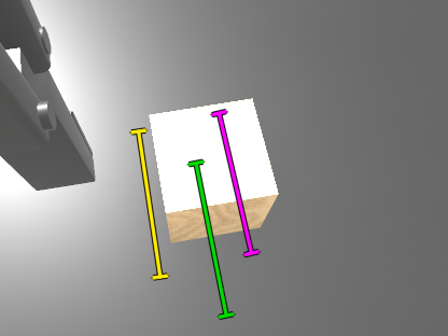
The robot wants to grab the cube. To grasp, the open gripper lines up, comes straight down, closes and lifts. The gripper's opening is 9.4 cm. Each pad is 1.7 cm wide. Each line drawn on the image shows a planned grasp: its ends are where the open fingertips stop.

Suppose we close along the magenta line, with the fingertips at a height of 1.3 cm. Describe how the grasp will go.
It's held firmly, and lifts cleanly.
